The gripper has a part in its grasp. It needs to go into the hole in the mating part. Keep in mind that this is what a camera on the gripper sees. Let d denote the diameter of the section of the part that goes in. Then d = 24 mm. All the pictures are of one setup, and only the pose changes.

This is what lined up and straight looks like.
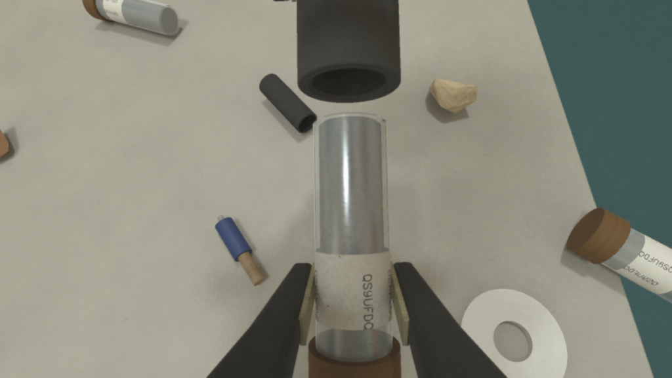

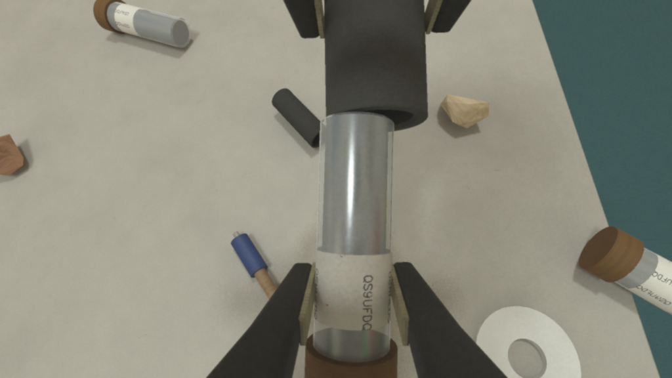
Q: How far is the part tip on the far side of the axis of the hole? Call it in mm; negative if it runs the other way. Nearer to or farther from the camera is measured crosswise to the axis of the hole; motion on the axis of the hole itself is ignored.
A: -3.7

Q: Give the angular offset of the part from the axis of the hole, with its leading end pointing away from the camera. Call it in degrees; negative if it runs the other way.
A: 0

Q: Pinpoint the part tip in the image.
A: [356, 121]

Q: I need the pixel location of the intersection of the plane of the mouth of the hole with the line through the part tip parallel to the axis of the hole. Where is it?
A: [356, 119]
